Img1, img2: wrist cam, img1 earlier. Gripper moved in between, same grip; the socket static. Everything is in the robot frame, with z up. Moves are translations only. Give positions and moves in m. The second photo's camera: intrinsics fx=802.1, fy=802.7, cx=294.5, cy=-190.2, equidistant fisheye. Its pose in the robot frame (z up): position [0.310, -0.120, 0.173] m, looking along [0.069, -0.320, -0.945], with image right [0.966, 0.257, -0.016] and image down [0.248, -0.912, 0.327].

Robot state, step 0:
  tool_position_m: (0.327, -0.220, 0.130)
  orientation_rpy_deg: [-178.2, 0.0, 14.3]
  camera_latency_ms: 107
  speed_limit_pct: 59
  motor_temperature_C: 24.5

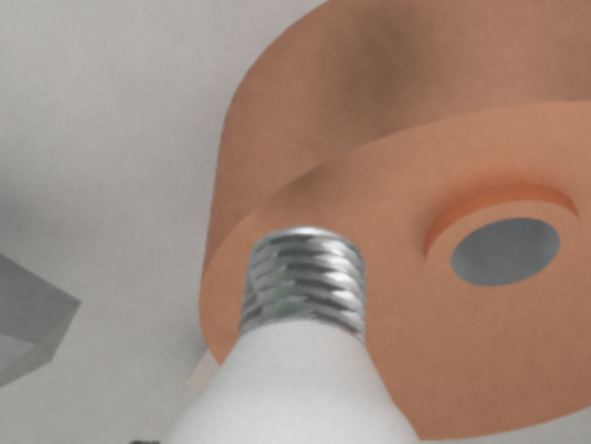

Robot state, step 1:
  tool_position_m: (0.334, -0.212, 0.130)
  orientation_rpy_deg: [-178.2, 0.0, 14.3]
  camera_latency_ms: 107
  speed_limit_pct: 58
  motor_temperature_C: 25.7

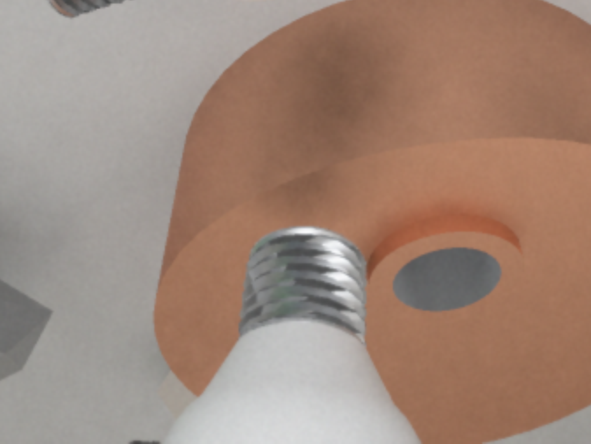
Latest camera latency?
107 ms
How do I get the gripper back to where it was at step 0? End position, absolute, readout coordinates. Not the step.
(0.327, -0.220, 0.130)
